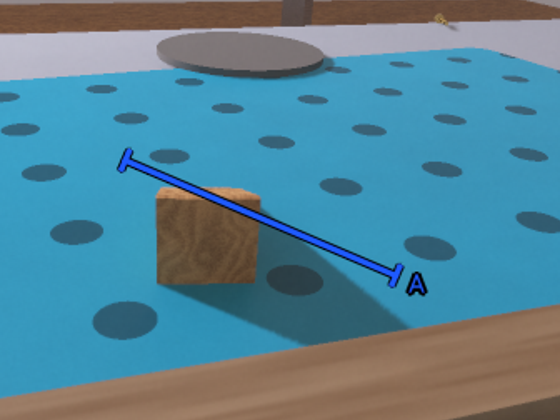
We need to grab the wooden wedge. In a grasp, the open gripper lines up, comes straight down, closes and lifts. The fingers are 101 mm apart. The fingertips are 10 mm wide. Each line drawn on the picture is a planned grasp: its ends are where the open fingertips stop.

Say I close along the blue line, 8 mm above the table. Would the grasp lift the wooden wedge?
No.
